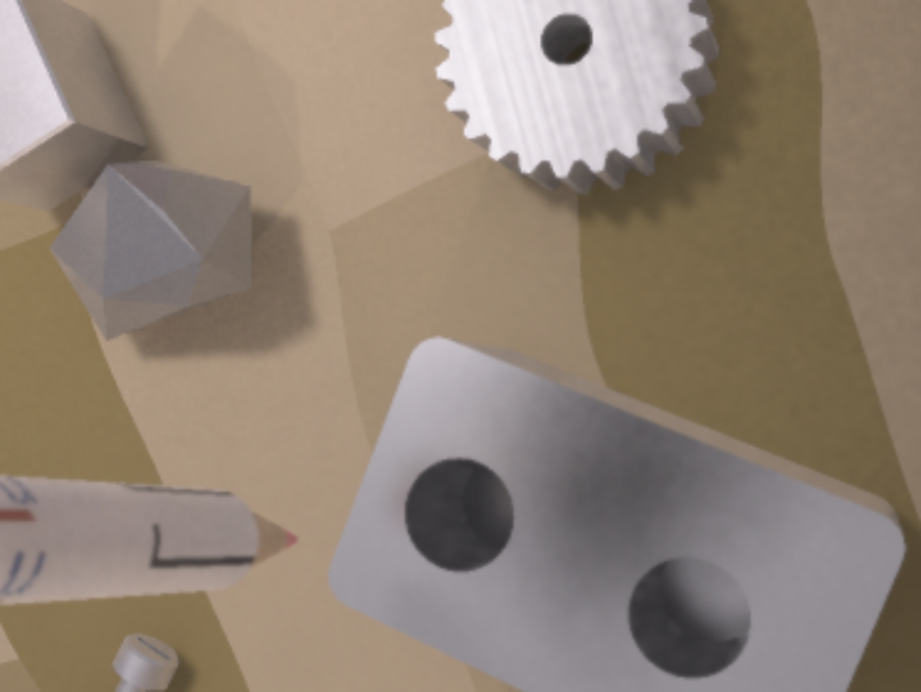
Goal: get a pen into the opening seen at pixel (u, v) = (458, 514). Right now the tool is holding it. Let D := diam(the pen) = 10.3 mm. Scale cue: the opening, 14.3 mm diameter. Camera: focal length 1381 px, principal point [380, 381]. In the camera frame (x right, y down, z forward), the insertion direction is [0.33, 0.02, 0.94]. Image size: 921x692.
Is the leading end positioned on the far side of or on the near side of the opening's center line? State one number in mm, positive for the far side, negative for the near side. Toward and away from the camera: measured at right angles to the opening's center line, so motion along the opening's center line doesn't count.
14.2
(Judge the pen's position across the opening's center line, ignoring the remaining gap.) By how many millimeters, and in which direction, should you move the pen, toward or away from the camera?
14.2 mm toward the camera
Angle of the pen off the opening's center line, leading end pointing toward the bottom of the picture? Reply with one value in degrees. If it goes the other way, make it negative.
6
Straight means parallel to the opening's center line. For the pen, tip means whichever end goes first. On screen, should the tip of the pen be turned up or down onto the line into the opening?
up
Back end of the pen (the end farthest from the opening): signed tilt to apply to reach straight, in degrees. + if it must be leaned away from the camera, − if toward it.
-3°
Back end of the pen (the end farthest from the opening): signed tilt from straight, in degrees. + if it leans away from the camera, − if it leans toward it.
3°
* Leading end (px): [293, 539]
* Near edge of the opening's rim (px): [512, 501]
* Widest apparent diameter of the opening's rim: 115 px
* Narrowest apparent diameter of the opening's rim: 108 px
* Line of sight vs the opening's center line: 17°
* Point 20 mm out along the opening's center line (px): [408, 527]
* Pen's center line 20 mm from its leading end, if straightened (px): [217, 557]
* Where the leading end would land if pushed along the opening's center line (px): [352, 525]
